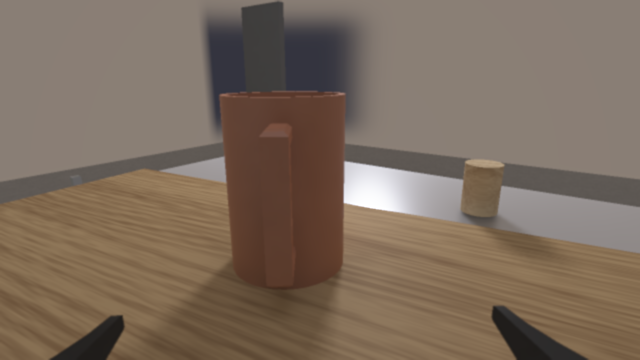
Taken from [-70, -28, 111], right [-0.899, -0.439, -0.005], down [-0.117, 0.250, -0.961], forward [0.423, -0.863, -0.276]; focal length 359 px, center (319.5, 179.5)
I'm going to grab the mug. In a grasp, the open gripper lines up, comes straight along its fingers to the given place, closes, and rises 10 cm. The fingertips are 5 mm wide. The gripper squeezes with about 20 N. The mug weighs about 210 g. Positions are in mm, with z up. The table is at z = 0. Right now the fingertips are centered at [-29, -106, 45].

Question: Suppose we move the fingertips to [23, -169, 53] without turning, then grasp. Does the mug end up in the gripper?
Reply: Yes
